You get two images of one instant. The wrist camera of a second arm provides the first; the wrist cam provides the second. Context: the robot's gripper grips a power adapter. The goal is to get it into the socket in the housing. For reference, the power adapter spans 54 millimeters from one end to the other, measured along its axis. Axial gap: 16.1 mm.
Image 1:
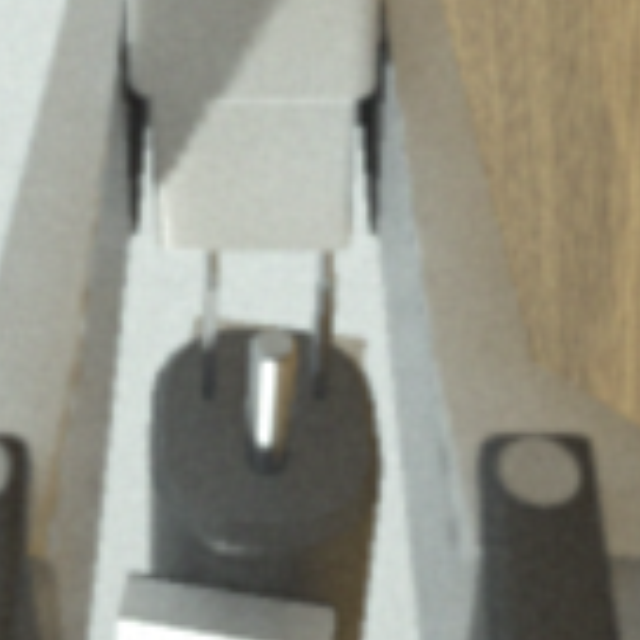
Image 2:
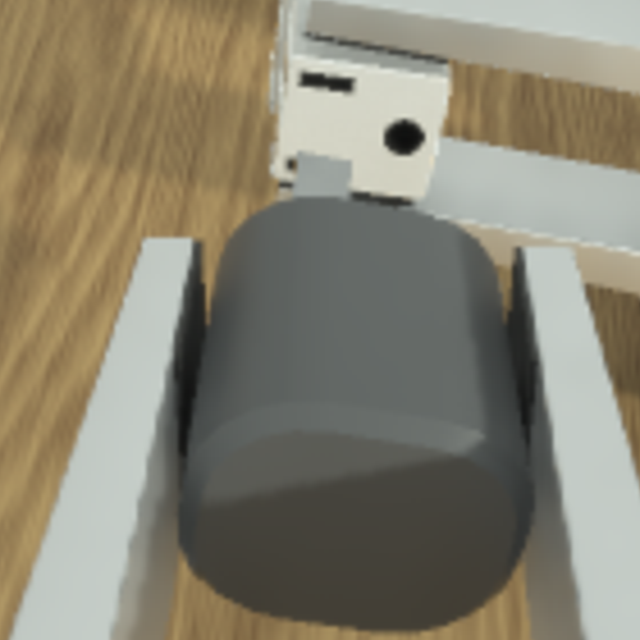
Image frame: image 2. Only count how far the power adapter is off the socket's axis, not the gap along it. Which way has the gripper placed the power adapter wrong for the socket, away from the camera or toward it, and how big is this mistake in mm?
Away from the camera, 1.9 mm.
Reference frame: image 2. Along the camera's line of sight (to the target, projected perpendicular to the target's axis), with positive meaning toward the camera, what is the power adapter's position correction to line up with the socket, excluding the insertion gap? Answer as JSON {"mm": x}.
{"mm": 1.9}
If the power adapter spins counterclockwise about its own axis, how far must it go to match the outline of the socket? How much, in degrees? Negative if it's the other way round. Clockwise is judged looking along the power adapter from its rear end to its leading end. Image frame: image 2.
+2
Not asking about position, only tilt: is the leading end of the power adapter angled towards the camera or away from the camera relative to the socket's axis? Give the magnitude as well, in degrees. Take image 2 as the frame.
Away, 2 degrees
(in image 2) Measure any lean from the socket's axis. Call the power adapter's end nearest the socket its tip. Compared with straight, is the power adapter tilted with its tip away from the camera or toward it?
It's tilted with its tip away from the camera.
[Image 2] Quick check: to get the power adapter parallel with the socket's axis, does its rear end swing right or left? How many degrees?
0 degrees
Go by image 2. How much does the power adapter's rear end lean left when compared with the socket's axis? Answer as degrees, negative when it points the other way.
0
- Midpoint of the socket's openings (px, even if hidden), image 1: (253, 181)
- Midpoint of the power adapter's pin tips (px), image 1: (272, 300)
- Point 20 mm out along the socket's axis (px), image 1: (253, 327)
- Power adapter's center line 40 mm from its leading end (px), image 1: (257, 549)
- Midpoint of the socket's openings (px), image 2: (358, 131)
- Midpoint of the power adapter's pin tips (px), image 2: (355, 212)
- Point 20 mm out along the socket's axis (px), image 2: (358, 217)
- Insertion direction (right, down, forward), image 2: [0.00, -0.56, 0.83]
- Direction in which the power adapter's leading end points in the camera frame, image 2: [-0.01, -0.53, 0.85]
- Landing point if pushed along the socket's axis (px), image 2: (355, 144)
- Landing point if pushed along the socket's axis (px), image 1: (273, 181)
